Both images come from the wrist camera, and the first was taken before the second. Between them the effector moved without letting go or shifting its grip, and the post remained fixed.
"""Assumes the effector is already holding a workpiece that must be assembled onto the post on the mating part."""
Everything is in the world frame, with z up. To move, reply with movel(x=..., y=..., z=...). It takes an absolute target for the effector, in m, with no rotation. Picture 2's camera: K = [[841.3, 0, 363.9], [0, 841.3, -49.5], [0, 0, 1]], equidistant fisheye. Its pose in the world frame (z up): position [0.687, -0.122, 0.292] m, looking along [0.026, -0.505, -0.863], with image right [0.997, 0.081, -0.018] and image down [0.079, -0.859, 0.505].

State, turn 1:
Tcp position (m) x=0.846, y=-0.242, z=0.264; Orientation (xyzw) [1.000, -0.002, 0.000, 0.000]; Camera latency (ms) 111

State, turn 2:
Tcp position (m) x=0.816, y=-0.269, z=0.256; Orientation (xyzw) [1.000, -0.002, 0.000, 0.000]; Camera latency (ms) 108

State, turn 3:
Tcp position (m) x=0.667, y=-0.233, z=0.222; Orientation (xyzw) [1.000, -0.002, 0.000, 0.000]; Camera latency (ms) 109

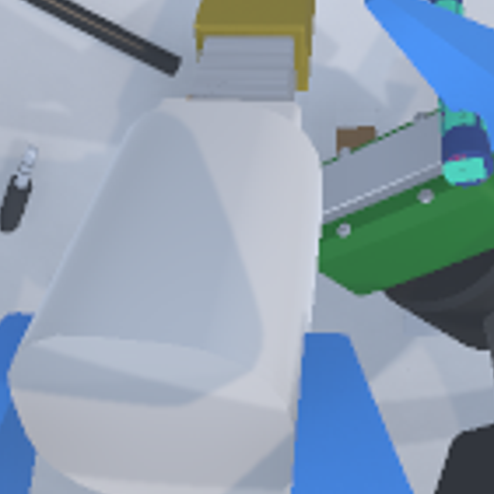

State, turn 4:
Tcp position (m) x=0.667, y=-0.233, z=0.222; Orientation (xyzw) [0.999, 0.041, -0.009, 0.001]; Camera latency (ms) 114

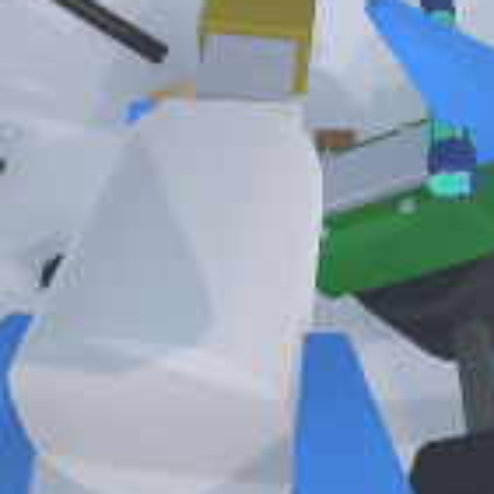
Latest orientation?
[0.999, 0.041, -0.009, 0.001]
